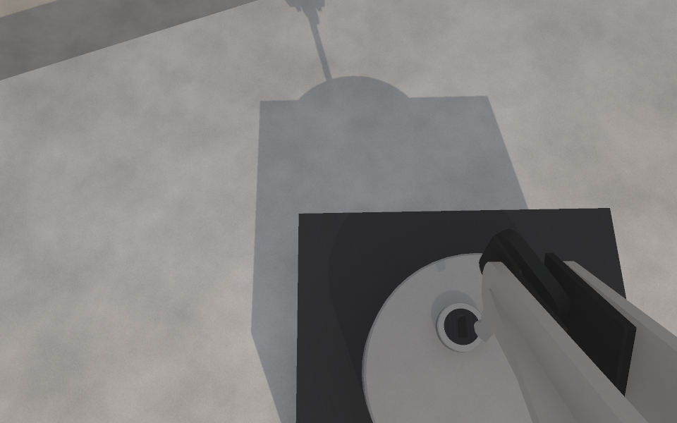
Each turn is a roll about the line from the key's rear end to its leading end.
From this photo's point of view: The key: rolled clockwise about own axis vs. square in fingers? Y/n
No
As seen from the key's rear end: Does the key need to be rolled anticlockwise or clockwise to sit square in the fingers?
Clockwise
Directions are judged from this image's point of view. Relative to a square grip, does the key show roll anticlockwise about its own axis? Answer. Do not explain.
Yes
